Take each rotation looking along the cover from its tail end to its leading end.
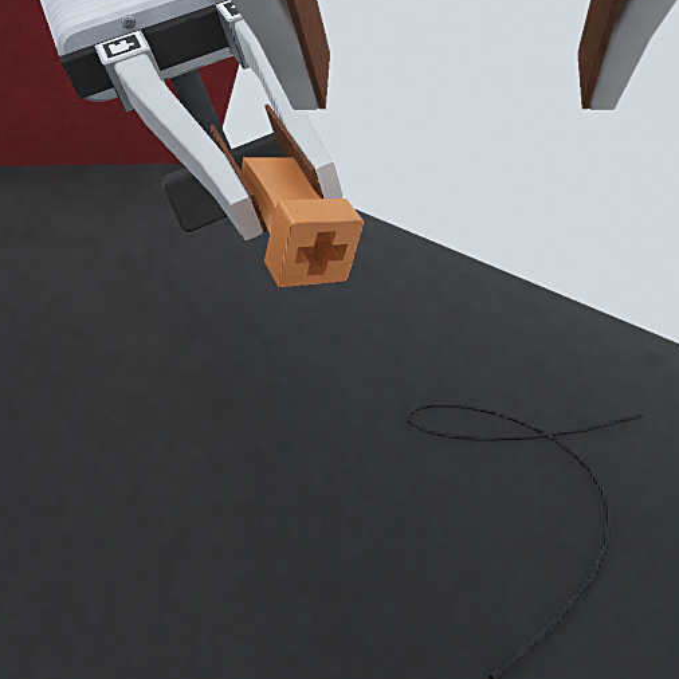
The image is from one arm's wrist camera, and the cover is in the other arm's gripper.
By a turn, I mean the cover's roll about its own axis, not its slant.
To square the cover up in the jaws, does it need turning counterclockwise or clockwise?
Clockwise
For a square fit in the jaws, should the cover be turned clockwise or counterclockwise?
Clockwise
